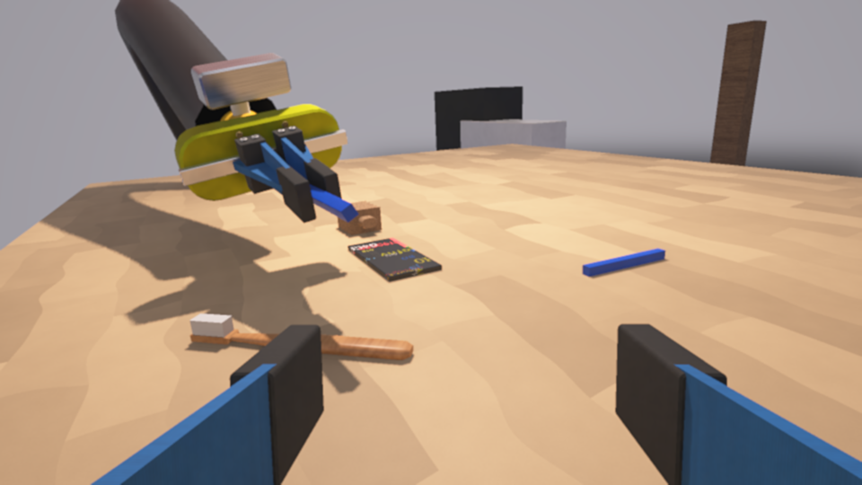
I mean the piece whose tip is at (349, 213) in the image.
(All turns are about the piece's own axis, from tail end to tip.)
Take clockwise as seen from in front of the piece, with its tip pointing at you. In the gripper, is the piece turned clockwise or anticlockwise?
Anticlockwise
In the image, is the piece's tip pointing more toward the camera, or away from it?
Toward
